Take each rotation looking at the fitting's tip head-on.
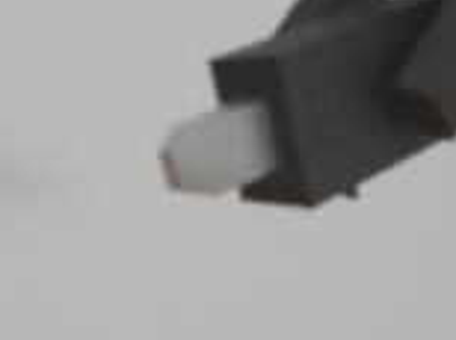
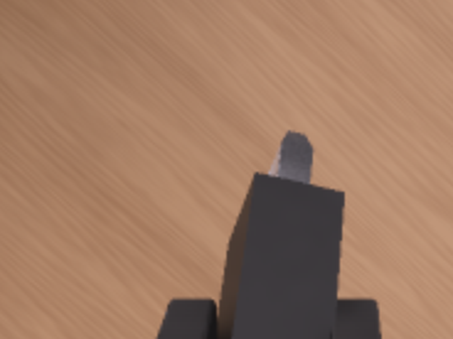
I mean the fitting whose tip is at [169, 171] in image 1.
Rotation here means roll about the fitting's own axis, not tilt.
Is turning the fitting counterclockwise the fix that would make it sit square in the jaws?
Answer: No
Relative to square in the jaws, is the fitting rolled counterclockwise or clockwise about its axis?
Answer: Counterclockwise
